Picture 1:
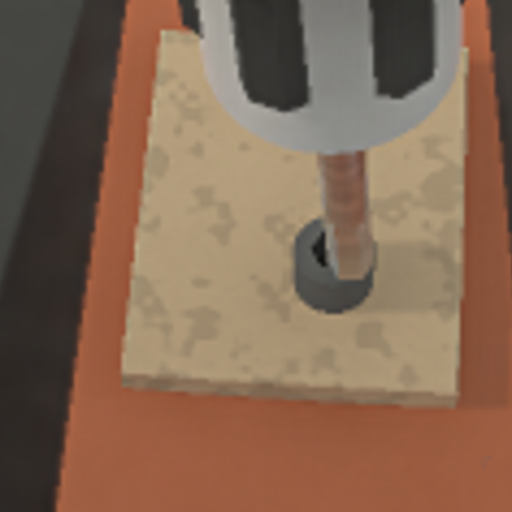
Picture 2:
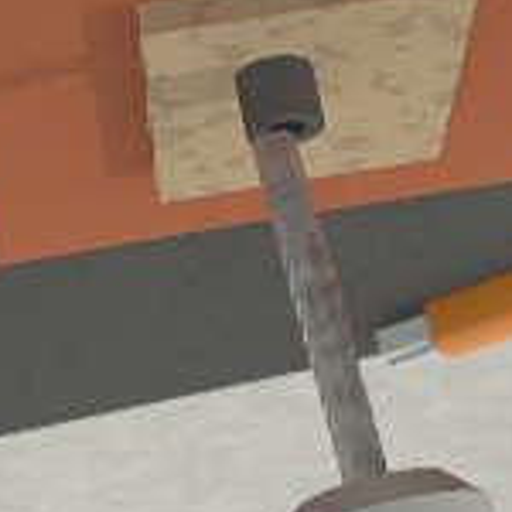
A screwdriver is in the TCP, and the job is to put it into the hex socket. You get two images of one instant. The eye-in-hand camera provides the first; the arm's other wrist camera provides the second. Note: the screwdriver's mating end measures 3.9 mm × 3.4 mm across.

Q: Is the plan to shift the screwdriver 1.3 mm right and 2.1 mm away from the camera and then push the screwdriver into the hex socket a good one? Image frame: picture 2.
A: Not yet. Swing the screwdriver's back end 4 deg left, pivoting on its tip. Turn it 3 deg clockwise, as seen from its back end. Then make that move, and push it straight in.
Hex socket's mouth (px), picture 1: (334, 249)
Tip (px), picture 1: (351, 263)
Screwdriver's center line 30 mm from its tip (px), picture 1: (335, 84)
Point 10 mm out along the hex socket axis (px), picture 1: (336, 195)
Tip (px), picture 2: (271, 137)
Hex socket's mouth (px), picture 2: (285, 130)
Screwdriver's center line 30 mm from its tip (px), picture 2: (362, 463)
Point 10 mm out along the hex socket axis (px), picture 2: (307, 234)
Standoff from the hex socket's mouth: 1.3 mm
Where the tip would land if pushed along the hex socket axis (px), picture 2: (269, 124)
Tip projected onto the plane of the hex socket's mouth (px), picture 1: (350, 270)

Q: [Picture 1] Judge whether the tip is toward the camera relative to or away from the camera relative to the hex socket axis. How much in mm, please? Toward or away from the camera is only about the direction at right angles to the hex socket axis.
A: Toward, 2.0 mm

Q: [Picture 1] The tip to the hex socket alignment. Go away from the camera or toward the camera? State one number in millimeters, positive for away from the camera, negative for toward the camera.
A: +2.0

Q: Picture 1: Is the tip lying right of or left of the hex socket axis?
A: Right

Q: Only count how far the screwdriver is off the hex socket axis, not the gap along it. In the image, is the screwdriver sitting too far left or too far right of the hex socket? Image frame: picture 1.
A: Right
